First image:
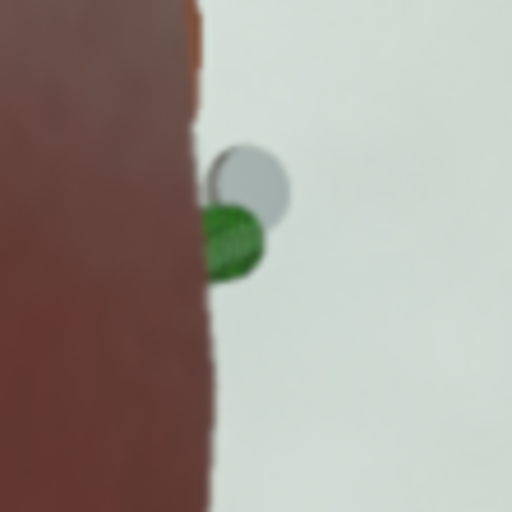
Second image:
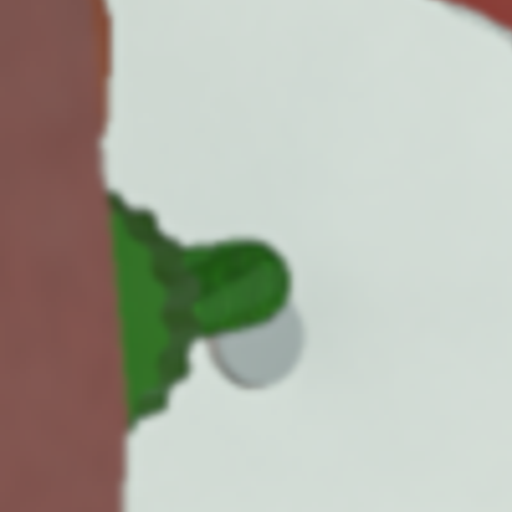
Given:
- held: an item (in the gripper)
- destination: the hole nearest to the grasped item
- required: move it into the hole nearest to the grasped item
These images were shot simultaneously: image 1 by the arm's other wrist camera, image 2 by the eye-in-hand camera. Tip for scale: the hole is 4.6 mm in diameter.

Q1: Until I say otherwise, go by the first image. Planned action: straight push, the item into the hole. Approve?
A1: Not yet. Swing the item's tail end 4 degrees down in the image, pivoting on its tip. Shift the item 2 mm up in the image and 1 mm towards the camera. Then guide it straight in.

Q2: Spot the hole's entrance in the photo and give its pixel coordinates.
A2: (247, 190)

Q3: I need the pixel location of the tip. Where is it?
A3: (230, 241)

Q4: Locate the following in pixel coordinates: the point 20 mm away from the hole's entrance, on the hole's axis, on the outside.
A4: (72, 243)

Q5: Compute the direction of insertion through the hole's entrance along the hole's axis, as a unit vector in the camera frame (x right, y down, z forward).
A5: [0.38, -0.11, 0.92]

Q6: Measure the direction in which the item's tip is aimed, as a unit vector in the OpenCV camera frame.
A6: [0.37, -0.04, 0.93]

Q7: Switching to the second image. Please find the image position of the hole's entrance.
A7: (254, 336)

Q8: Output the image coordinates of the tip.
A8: (250, 282)

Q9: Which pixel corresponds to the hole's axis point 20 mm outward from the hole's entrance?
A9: (81, 341)

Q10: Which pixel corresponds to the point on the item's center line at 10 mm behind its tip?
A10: (168, 297)

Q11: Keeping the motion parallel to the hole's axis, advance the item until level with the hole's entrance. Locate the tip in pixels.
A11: (262, 282)

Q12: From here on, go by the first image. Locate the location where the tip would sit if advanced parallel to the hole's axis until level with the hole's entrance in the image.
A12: (242, 237)

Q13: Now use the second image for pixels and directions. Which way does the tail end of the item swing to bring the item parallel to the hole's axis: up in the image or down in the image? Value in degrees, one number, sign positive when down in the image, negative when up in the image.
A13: -4

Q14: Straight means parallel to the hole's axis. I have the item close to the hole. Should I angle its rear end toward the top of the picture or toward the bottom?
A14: Top

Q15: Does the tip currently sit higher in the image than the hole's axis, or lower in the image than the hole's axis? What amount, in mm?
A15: 2 mm higher

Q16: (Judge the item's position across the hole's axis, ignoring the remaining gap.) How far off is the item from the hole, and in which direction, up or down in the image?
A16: 2 mm up

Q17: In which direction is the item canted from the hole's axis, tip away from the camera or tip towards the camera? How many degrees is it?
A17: 1 degree towards
